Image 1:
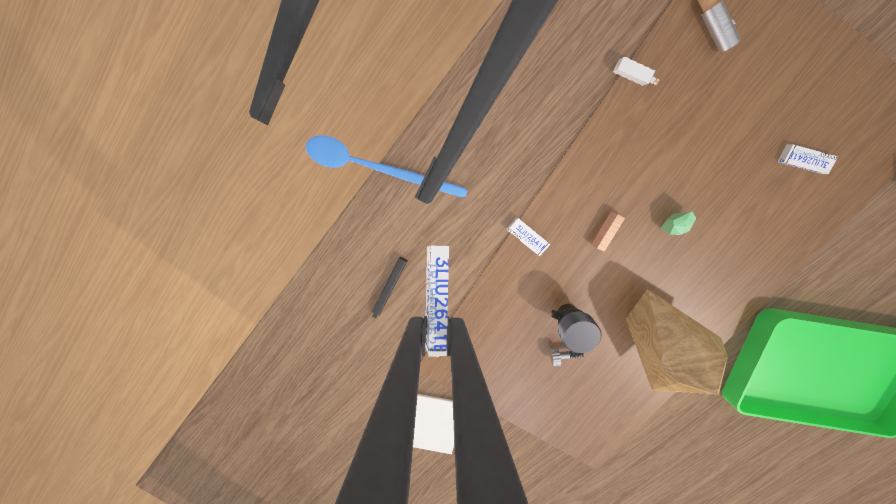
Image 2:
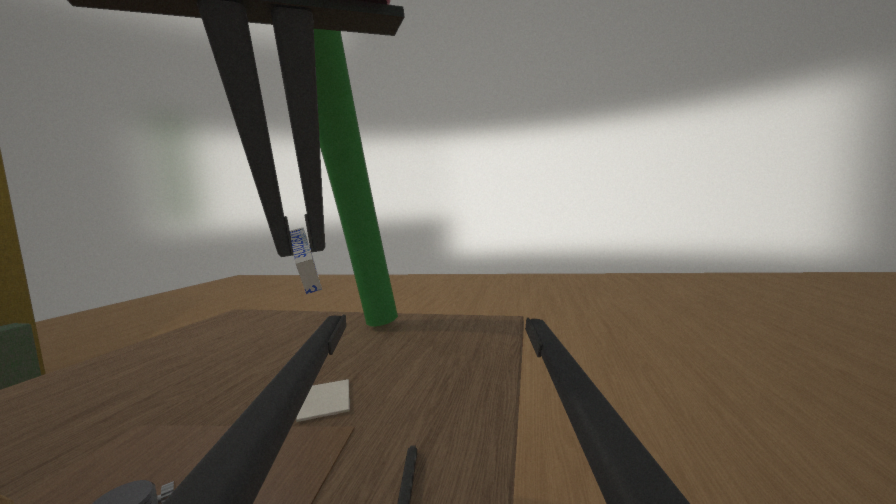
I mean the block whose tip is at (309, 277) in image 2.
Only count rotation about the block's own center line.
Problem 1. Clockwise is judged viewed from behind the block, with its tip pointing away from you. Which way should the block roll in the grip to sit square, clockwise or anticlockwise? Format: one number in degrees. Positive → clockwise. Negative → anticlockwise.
-7.5
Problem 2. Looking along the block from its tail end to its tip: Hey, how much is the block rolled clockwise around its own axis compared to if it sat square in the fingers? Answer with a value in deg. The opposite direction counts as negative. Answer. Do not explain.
+7.5
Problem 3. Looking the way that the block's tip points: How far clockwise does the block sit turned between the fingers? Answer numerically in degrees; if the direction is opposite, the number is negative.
+7.5
